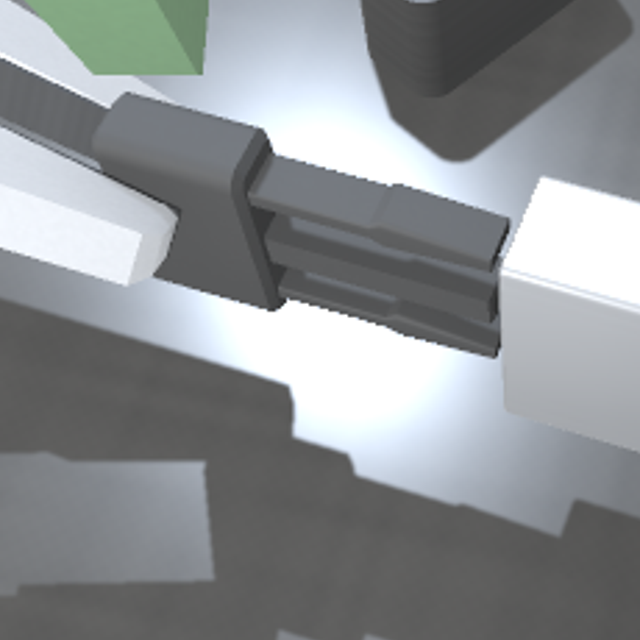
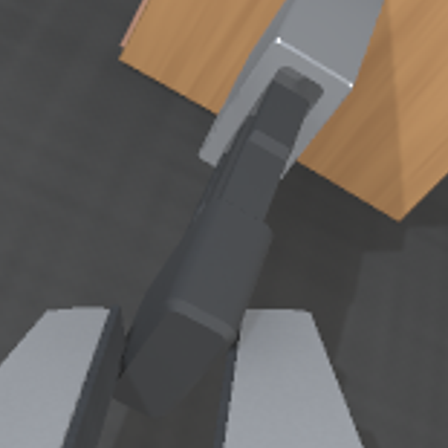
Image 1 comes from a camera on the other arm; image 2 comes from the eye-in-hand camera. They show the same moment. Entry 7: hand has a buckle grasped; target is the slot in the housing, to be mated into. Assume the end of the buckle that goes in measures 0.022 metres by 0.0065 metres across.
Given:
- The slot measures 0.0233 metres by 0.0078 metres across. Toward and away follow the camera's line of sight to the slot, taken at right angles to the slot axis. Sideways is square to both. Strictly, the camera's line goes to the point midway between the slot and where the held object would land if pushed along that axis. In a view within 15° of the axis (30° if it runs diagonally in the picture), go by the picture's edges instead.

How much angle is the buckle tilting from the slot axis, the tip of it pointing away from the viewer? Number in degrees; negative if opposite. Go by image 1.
0

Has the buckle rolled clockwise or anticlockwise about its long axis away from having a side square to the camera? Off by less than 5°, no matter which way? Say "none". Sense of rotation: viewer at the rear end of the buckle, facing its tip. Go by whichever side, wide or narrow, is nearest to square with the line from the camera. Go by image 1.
anticlockwise

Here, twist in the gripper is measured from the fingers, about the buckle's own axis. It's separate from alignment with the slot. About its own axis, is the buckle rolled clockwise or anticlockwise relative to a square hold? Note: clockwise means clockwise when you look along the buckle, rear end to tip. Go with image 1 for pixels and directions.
clockwise
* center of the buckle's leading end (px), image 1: (502, 292)
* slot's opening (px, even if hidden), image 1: (520, 301)
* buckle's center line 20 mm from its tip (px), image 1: (344, 247)
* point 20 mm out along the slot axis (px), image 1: (362, 256)
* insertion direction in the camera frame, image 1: [0.95, 0.30, -0.12]
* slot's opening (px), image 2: (270, 123)
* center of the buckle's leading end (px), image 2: (262, 131)
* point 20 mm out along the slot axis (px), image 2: (234, 206)
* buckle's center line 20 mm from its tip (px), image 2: (225, 217)
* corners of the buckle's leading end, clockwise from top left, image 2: (273, 79), (310, 101), (253, 178), (218, 159)
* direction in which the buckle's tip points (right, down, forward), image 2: [0.22, -0.77, 0.60]
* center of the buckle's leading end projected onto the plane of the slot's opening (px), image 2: (266, 122)
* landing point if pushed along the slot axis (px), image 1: (522, 298)

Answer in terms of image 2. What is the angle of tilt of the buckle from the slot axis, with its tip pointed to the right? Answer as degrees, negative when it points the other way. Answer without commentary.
0
